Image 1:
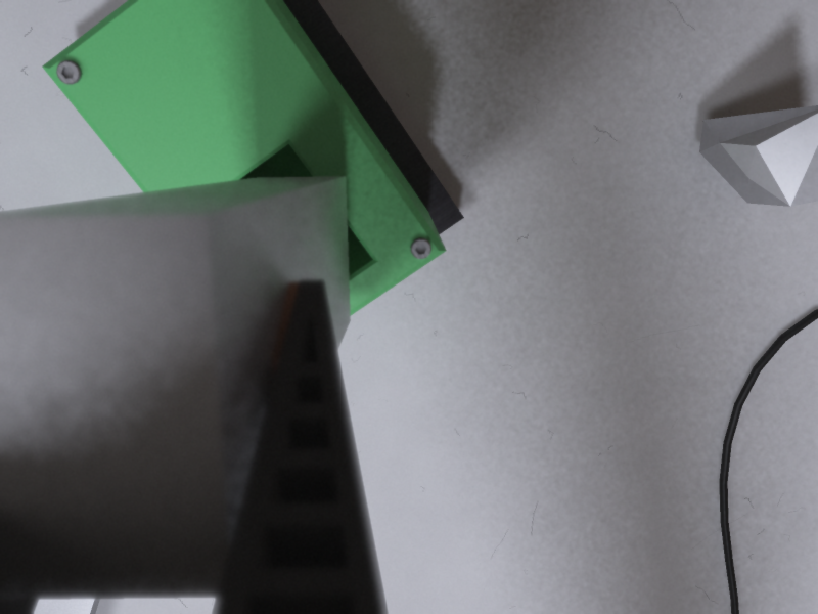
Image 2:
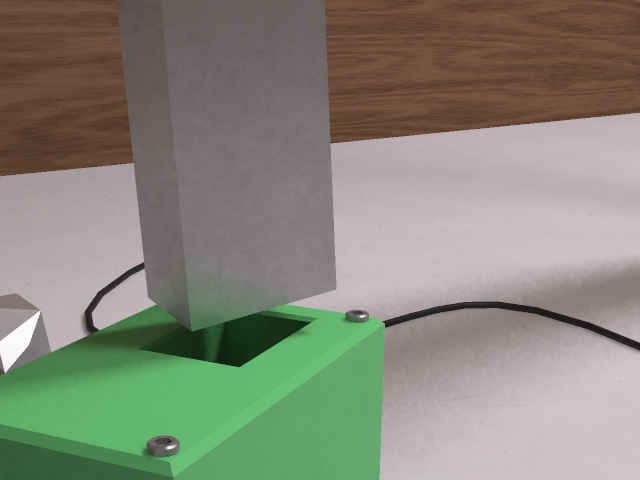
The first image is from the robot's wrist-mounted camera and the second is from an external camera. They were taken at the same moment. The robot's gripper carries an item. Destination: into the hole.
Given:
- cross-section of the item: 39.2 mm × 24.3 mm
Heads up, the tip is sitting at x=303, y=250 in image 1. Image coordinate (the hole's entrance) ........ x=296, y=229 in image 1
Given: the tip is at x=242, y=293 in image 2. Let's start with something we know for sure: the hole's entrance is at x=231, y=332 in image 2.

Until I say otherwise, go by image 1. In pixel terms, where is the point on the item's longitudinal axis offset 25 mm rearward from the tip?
x=288, y=262
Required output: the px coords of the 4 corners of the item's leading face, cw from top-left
x=254, y=177, x=345, y=176, x=350, y=320, x=262, y=322
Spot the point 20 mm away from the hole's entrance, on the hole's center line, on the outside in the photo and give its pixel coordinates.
x=290, y=245
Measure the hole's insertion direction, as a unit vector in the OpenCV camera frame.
[-0.07, -0.30, 0.95]
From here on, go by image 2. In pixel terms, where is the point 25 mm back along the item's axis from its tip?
x=235, y=196
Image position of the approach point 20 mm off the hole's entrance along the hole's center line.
x=232, y=252
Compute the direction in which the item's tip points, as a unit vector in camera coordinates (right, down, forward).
[0.04, 0.93, 0.35]
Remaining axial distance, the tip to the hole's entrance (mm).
8.8 mm
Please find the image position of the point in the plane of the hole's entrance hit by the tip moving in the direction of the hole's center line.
x=242, y=327
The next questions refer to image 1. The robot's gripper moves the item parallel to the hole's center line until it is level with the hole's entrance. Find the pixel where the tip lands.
x=305, y=242
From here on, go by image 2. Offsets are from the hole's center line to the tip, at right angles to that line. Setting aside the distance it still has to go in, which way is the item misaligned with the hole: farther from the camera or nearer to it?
Farther
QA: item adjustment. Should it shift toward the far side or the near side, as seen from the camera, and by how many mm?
Near side, 3.9 mm
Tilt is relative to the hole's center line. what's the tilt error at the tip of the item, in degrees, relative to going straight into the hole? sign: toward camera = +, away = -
-7°
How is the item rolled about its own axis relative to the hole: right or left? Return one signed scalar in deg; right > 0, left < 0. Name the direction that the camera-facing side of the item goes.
-34
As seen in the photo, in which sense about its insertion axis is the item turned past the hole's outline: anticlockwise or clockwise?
clockwise
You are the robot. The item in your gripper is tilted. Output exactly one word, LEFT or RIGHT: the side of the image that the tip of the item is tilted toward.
RIGHT
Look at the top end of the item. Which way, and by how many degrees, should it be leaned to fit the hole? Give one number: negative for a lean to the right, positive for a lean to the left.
-4°
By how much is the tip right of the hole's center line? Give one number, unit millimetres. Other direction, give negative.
2.5
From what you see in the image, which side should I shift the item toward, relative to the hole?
The left
